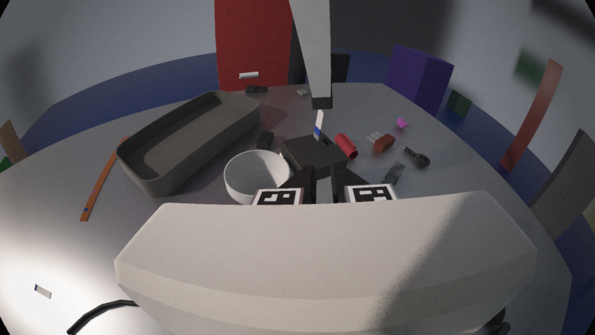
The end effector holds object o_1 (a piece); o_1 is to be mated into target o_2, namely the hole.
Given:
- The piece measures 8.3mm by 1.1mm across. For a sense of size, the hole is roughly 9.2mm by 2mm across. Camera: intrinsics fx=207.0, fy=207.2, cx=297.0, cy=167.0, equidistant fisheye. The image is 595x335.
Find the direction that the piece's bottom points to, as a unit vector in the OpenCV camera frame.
[-0.11, 0.78, 0.62]

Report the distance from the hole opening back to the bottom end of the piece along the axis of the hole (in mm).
4.2

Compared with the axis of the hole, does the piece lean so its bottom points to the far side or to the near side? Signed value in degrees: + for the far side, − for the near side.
-4

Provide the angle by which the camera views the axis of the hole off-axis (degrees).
56

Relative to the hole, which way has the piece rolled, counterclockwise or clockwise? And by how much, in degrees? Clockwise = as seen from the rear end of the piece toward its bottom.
Hard to tell from this view: probably between 17 degrees clockwise and 24 degrees counterclockwise. I'd look again from closer, or from another side.

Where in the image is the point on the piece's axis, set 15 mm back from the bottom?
(319, 121)

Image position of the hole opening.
(325, 142)

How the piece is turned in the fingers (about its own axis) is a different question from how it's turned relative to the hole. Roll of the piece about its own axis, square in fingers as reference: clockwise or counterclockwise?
Counterclockwise

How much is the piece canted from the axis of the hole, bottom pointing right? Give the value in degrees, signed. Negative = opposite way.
-2

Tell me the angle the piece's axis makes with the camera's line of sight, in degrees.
61

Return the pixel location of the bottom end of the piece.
(316, 138)

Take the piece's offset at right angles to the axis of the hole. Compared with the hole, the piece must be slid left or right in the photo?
Right

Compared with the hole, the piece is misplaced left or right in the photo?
Left

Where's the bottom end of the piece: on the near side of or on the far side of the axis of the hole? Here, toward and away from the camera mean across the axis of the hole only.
Near side

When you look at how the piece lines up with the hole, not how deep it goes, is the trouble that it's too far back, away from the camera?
No

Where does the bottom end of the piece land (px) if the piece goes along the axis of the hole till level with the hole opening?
(315, 142)

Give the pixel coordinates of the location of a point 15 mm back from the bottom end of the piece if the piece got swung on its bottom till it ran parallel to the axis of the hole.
(318, 122)
